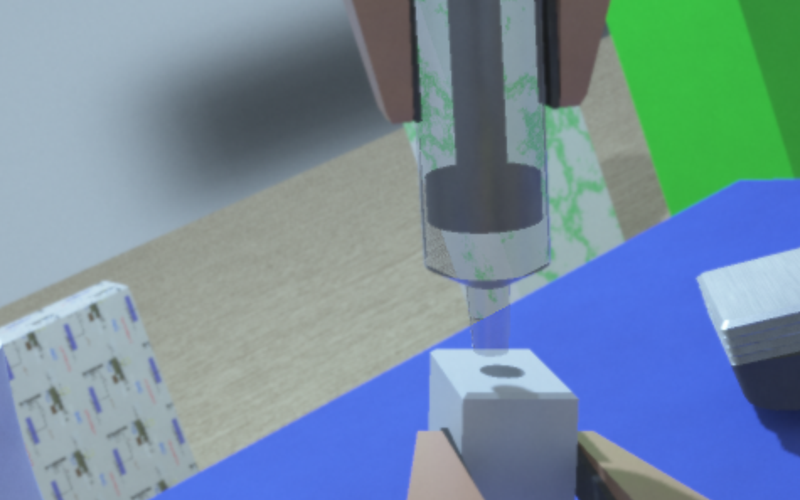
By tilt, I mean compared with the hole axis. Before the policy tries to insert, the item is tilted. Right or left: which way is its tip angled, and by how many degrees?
Right, 4 degrees
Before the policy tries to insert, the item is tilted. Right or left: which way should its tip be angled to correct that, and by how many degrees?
Left, 4 degrees
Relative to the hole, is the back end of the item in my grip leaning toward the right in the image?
No
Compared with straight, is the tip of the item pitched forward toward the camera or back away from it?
The tip is pitched back away from the camera.
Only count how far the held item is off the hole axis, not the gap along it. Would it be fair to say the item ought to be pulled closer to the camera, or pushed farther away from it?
pushed
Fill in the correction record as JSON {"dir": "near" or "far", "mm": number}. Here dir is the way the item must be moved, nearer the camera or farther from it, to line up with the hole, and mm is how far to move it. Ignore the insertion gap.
{"dir": "far", "mm": 5.5}
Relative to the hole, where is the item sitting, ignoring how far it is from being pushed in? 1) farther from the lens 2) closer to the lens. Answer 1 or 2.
2
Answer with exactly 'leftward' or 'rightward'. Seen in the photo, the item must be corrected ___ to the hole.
rightward
